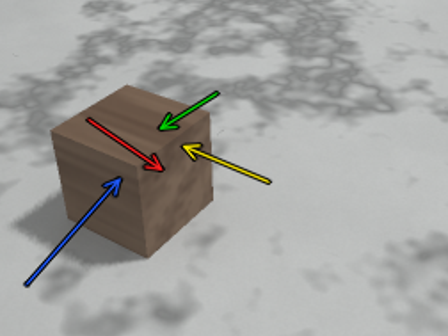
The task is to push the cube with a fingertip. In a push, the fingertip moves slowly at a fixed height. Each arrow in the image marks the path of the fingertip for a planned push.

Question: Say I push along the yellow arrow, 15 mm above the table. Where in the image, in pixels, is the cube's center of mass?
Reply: (136, 167)

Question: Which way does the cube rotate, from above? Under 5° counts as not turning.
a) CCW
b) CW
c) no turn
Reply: a
